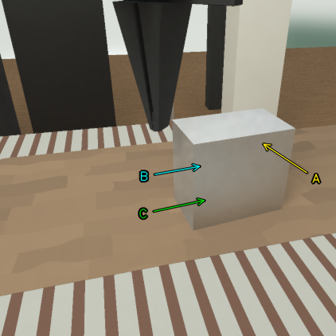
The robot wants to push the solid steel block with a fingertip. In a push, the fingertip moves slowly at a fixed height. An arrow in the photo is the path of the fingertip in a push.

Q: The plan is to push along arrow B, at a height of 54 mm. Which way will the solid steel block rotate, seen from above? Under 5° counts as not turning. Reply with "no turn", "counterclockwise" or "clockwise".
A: no turn
